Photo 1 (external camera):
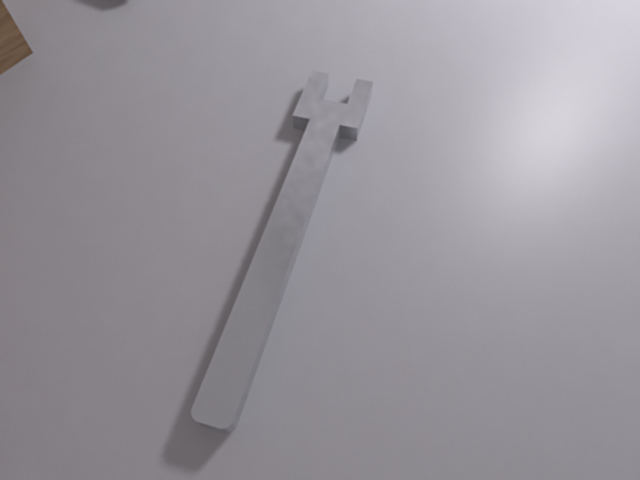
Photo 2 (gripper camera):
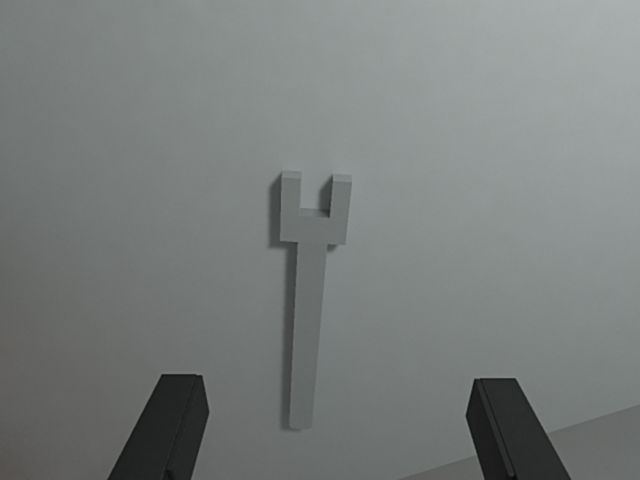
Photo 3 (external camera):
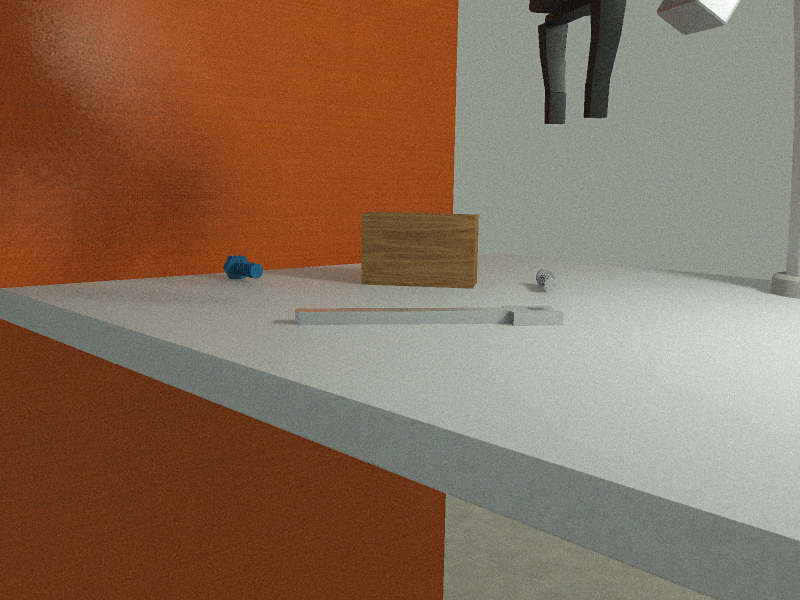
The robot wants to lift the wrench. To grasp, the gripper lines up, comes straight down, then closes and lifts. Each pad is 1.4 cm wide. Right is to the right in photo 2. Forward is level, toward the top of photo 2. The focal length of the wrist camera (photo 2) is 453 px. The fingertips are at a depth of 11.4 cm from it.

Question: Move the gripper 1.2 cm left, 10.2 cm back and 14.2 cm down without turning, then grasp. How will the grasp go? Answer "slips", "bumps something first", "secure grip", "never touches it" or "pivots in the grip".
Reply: never touches it
